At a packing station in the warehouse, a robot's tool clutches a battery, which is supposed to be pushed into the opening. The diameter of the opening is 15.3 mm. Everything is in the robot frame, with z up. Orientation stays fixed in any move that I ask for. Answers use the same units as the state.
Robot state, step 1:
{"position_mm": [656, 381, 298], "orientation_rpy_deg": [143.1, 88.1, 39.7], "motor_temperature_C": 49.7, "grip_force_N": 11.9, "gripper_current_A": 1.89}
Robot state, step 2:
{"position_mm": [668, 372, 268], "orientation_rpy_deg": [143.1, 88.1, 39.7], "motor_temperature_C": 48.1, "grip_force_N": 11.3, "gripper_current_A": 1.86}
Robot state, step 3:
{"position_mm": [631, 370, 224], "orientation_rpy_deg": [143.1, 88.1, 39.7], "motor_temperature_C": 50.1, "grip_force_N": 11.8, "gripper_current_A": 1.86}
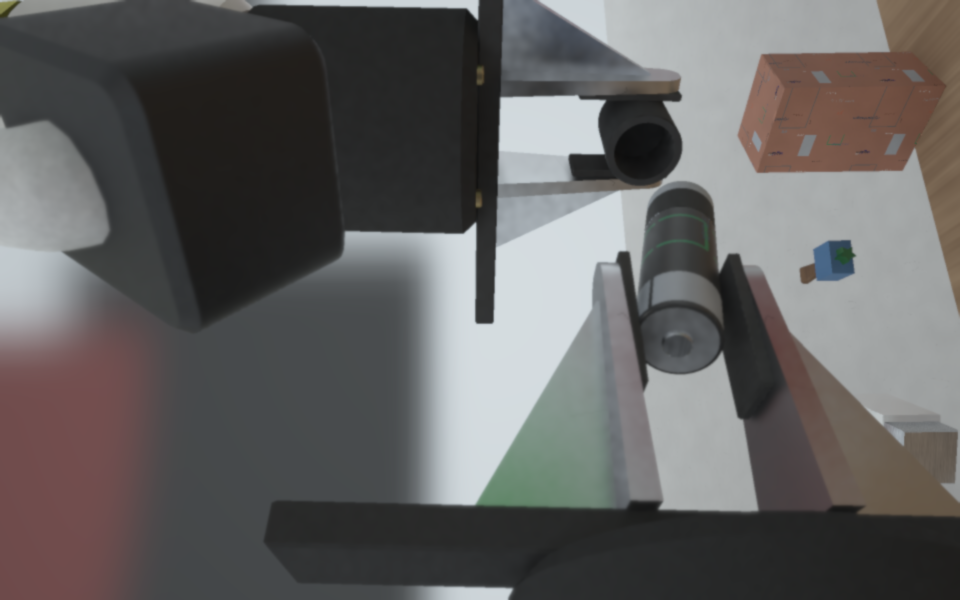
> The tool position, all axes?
[631, 370, 224]
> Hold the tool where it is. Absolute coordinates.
[631, 370, 224]
